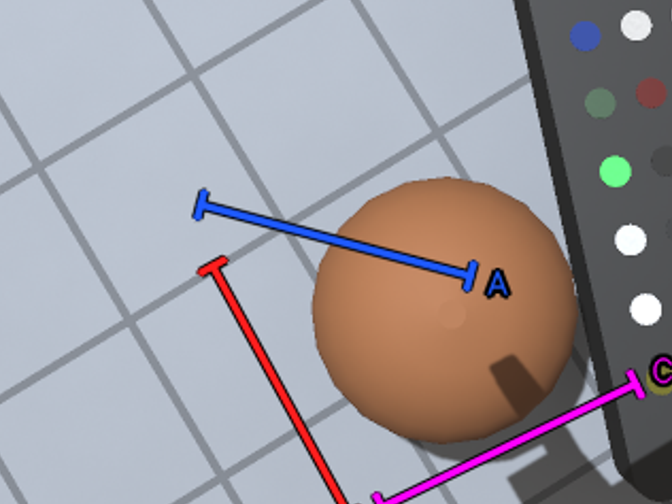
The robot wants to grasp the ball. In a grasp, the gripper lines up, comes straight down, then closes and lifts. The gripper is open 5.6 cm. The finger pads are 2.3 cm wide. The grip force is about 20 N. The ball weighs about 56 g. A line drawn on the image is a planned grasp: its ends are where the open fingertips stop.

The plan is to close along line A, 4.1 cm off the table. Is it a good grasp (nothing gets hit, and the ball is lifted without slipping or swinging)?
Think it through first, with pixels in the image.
Open fingertips: (200, 204) and (470, 276)
Way in: a finger hits the ball at (468, 320).
Answer: No
